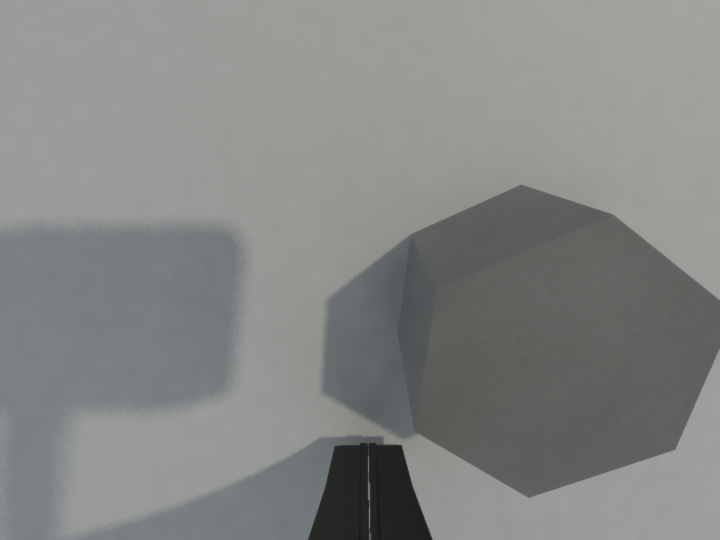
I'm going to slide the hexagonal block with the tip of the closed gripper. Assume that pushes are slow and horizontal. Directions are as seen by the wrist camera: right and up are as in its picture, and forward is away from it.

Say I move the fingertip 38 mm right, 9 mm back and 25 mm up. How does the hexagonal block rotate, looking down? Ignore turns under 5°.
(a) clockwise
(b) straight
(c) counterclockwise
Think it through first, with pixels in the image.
The push goes from [368, 457] to [533, 368].
In the image, it goes mostly right.
The center of mass is at [524, 327]. Projected to the push's height, it's at [506, 304].
The push's line passes below the center of mass.
Pushing right, below the center of mass, turns it counterclockwise.
Answer: c
